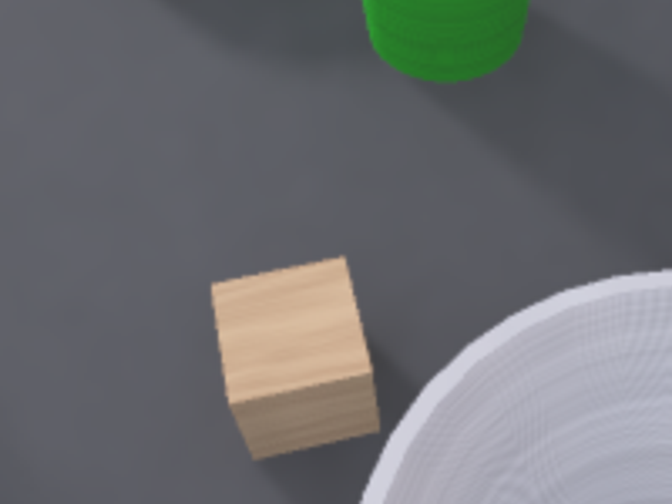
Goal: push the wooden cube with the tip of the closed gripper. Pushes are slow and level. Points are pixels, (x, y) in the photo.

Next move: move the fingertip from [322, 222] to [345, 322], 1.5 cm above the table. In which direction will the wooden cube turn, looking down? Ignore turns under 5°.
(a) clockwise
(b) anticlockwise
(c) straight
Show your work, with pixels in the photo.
In the photo, it goes mostly down.
The center of mass is at [298, 359].
The push's line passes right of the center of mass.
Pushing down, right of the center of mass, turns it clockwise.
Answer: a
